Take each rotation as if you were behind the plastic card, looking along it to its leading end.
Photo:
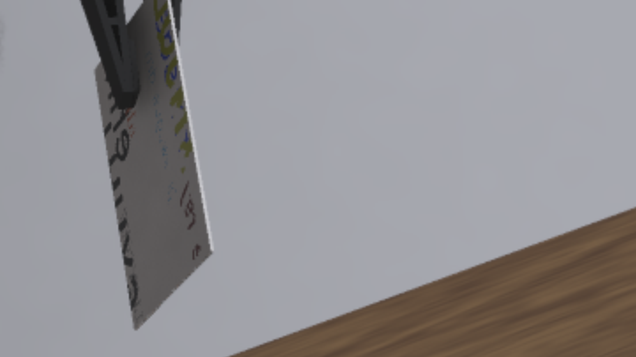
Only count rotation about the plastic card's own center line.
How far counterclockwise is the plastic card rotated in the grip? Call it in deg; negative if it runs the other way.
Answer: 17
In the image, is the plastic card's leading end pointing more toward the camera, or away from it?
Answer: toward
